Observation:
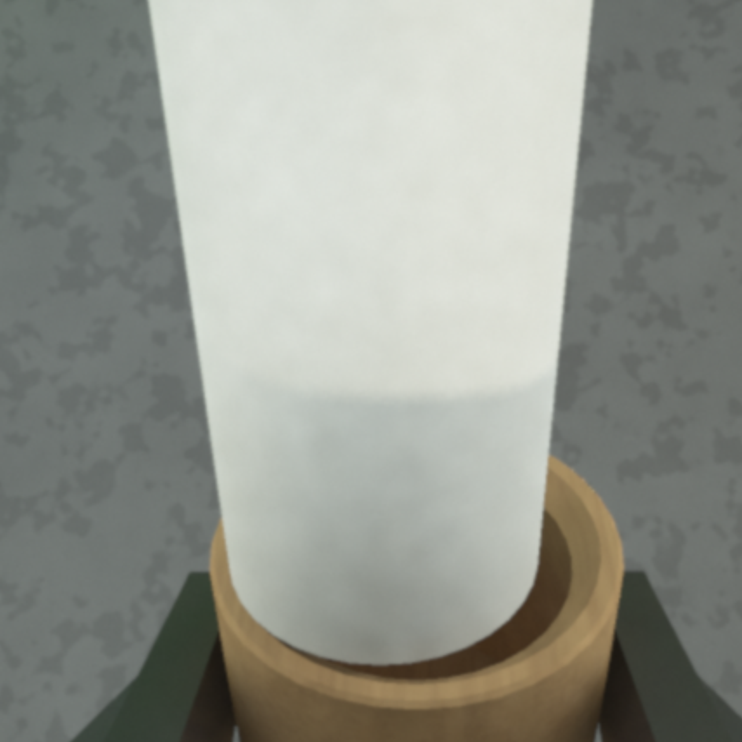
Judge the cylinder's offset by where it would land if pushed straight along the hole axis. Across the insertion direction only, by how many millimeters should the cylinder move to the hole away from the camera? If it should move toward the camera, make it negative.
+1 mm

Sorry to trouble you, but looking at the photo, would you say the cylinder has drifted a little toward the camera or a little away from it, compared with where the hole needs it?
toward

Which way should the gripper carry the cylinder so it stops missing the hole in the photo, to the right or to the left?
It should carry it to the right.

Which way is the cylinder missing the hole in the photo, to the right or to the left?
It's missing it to the left.
